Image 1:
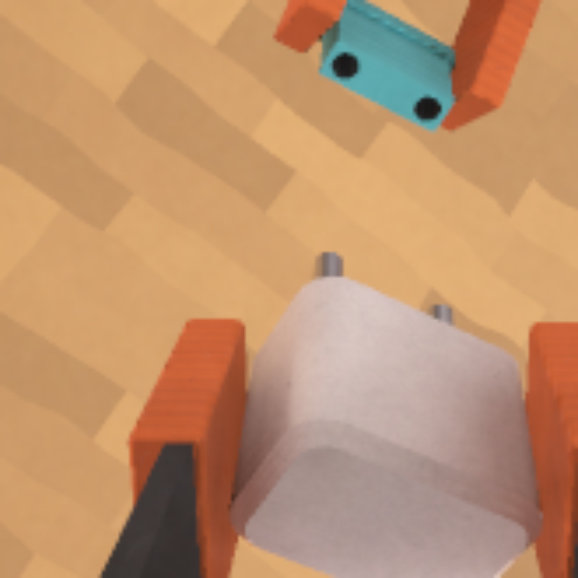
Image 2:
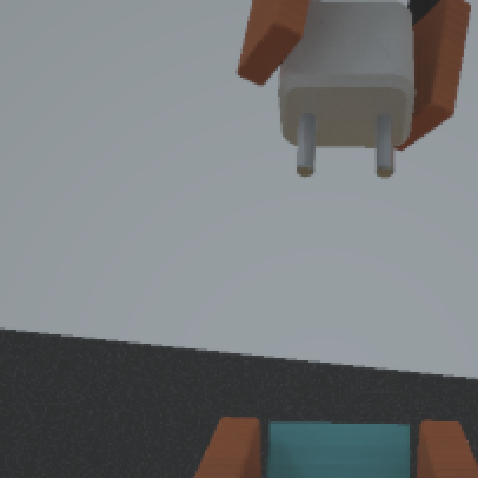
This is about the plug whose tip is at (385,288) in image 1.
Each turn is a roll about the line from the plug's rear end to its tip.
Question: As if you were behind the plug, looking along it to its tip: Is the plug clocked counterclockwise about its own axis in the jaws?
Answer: No

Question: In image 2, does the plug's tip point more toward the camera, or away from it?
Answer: Toward

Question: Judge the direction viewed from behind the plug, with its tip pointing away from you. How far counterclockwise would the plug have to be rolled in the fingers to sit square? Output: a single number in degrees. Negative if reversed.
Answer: 30
